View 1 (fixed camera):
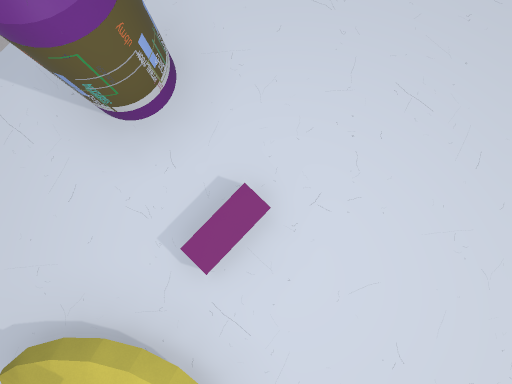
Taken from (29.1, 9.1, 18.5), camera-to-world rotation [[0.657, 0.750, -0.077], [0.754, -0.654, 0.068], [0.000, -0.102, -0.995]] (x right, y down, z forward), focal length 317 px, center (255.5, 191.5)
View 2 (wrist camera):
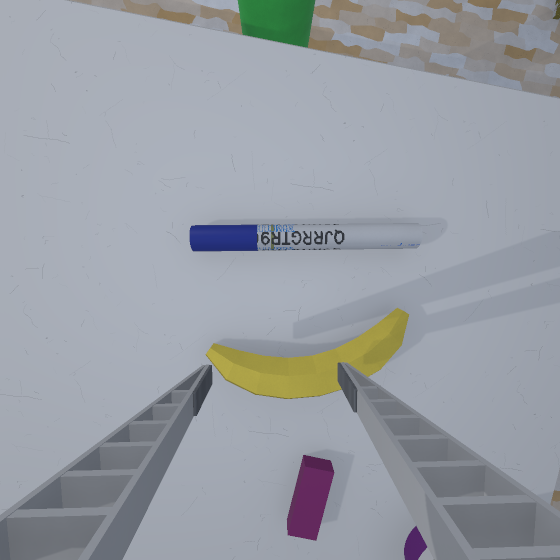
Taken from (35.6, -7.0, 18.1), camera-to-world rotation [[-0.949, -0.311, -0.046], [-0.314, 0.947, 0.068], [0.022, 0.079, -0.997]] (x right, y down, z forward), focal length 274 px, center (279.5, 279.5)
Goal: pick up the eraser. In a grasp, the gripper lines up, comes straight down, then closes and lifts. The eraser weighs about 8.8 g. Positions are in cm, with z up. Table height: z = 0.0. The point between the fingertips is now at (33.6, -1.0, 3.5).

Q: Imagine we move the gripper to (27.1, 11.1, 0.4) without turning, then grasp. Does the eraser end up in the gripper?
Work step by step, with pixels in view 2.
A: Open fingertips: (260, 543) and (358, 540)
Their height above the table: 0.4 cm
Way in: clear.
Between the pads: nothing. They close 0.3 cm to the side of it.
Answer: No.
